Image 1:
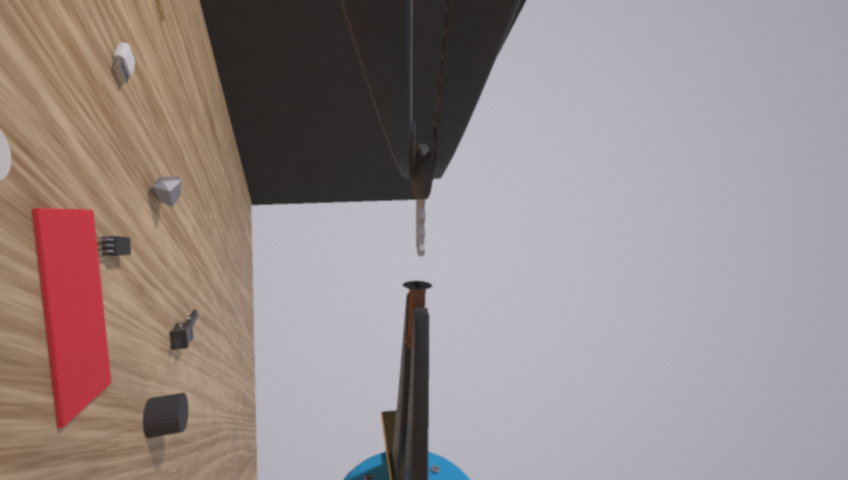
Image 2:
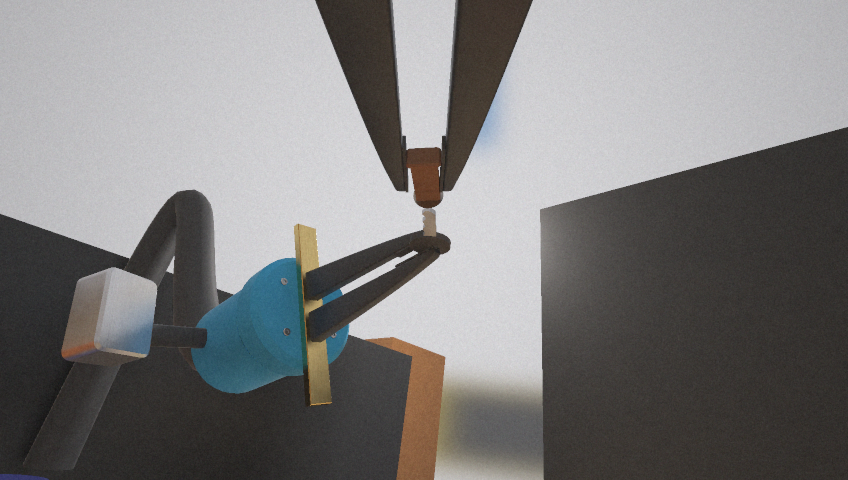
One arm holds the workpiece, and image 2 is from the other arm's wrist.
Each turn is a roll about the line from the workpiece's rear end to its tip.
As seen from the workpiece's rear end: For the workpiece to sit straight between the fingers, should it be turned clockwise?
yes
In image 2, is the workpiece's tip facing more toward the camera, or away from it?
toward
